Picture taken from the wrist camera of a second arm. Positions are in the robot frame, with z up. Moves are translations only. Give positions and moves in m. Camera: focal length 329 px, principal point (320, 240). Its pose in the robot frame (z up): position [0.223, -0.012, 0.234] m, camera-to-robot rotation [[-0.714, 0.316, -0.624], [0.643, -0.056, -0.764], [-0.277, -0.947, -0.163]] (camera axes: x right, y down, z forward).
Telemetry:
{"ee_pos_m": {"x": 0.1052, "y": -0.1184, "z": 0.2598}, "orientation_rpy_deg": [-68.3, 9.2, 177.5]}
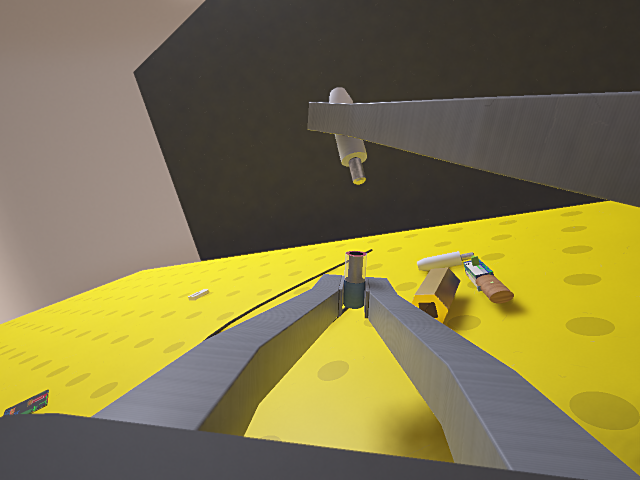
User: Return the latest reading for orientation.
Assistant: [-68.3, 9.2, 177.5]
